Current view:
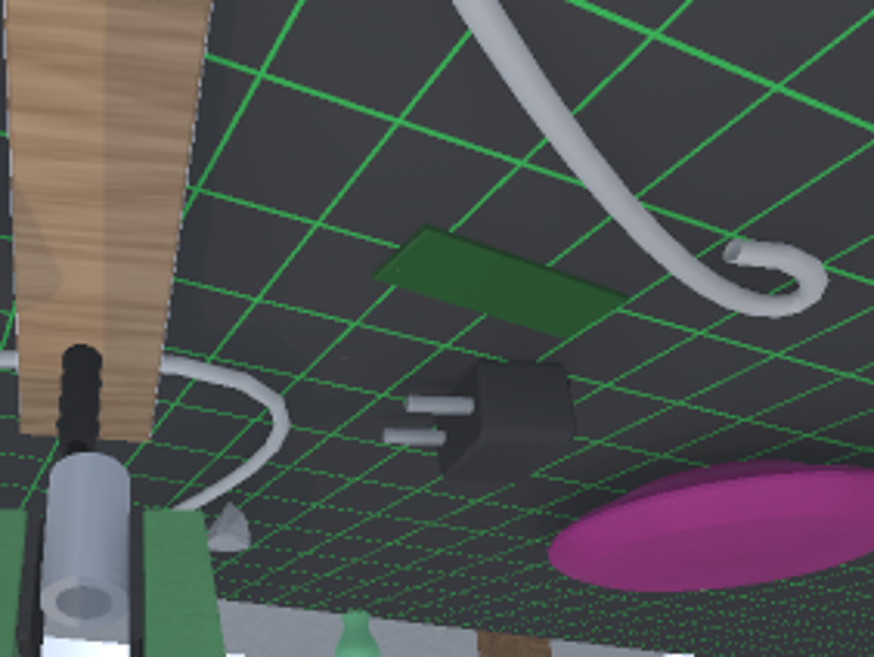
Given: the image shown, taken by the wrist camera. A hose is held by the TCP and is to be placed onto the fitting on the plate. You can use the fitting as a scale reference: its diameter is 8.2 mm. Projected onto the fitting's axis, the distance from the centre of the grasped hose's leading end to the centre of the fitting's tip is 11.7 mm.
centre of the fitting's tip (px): [77, 448]
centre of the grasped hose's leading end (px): [90, 480]
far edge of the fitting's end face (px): [76, 461]
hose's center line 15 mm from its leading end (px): [86, 550]
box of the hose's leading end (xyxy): [50, 451, 130, 506]
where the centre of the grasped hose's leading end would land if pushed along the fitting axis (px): [92, 431]
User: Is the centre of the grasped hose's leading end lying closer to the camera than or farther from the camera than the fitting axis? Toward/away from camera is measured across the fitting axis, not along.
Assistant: closer
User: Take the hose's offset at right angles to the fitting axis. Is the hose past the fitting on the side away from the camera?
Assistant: No
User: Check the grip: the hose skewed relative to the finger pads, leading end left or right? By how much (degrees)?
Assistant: 0 deg
